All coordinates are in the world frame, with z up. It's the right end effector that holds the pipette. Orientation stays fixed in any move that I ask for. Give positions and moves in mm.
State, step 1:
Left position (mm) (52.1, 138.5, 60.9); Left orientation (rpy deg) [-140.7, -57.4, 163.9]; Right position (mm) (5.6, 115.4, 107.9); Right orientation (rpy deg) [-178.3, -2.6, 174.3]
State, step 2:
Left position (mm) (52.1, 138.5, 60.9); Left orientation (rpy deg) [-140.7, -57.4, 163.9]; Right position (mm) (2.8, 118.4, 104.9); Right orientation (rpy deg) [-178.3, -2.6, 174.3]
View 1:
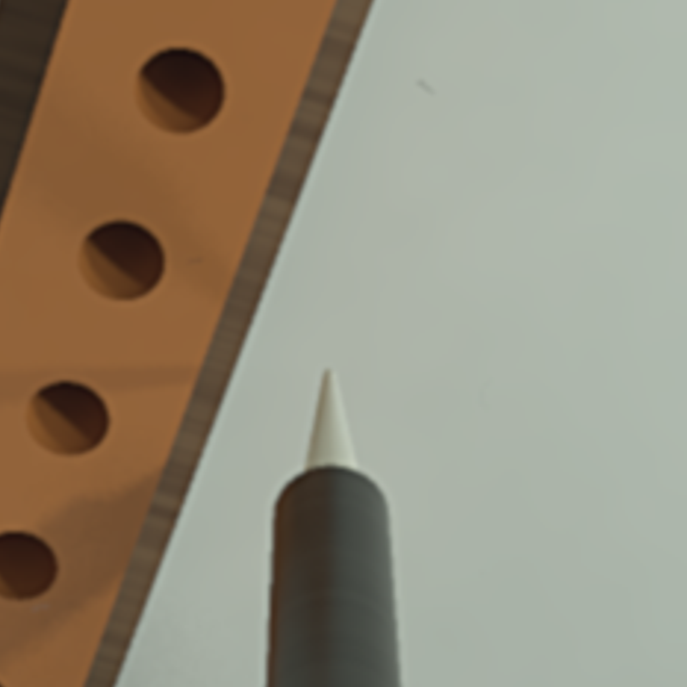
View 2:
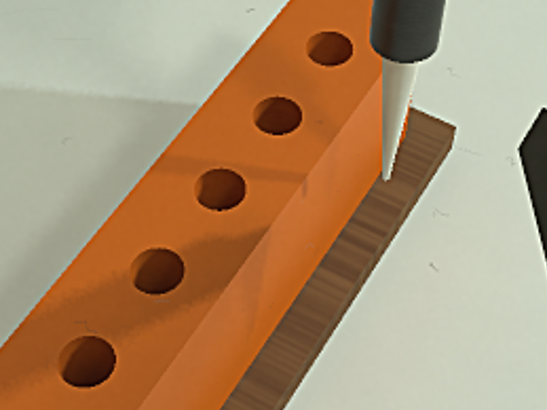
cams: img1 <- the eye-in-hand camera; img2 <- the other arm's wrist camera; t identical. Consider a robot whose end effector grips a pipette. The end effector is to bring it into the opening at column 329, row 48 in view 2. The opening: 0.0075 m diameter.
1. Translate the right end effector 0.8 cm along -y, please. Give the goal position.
(2.8, 110.4, 104.9)
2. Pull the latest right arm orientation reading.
[-178.3, -2.6, 174.3]
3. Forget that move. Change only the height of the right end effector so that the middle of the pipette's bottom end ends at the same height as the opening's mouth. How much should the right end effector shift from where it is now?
(0.0, 0.0, -2.1)
